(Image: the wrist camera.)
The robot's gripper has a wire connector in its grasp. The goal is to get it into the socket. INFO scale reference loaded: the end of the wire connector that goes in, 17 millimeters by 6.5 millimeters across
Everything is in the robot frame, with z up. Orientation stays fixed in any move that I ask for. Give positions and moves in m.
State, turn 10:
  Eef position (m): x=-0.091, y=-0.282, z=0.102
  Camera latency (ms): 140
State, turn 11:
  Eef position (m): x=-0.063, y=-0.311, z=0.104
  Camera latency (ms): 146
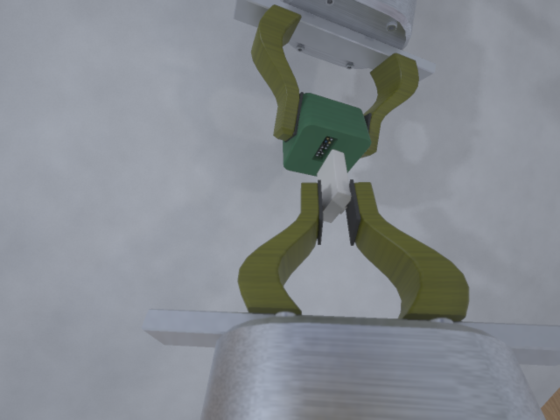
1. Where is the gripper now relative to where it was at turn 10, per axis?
x=0.028, y=-0.029, z=0.002
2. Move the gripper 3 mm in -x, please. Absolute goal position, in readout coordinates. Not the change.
x=-0.066, y=-0.311, z=0.104
